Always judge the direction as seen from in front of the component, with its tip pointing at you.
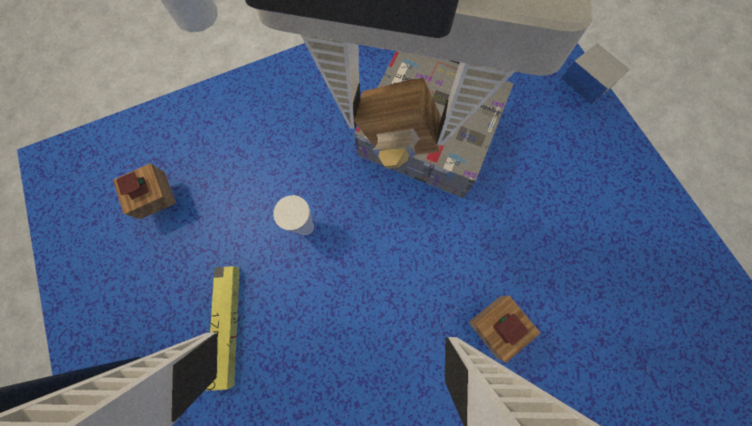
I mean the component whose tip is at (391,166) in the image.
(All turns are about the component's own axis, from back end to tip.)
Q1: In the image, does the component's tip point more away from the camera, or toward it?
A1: Toward

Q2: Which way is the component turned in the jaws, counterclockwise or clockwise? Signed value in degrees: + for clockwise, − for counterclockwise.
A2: -28.9
